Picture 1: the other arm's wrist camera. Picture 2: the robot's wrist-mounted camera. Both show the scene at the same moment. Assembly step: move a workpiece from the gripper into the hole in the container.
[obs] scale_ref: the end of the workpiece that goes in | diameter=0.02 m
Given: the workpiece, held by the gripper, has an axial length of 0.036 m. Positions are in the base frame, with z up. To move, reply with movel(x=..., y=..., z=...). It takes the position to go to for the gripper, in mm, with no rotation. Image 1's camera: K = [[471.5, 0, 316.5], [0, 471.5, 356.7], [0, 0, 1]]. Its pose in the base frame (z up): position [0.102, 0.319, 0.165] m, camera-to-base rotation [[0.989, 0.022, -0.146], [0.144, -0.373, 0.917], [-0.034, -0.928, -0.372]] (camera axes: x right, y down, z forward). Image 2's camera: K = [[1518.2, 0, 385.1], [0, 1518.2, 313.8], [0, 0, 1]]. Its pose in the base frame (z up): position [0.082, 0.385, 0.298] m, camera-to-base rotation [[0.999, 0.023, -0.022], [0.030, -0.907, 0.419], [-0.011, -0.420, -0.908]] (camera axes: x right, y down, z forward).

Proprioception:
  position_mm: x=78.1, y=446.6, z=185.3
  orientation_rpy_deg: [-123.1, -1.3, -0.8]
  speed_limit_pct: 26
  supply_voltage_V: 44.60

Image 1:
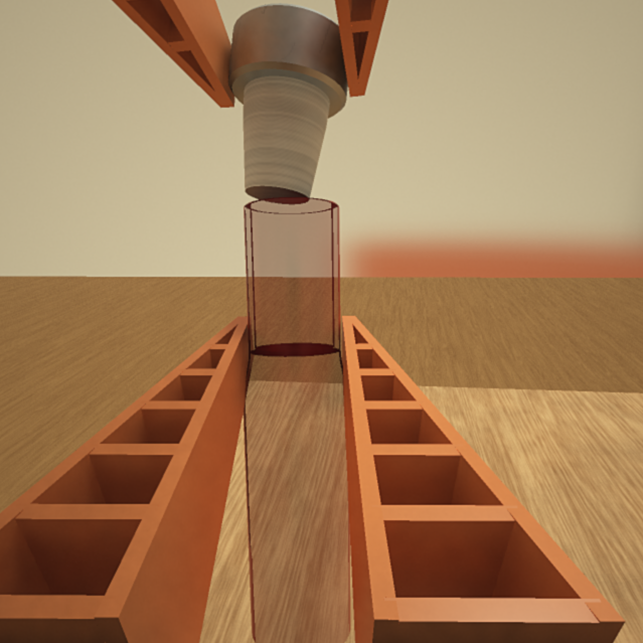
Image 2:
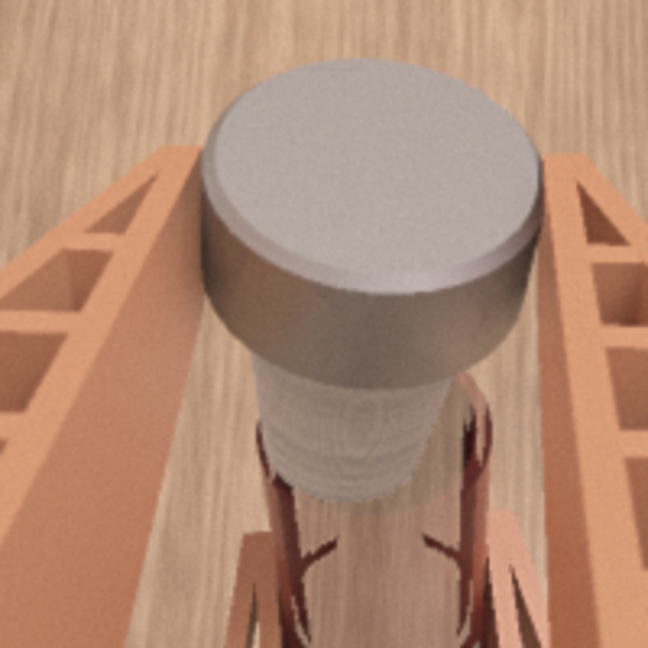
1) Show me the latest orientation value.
[-123.1, -1.3, -0.8]
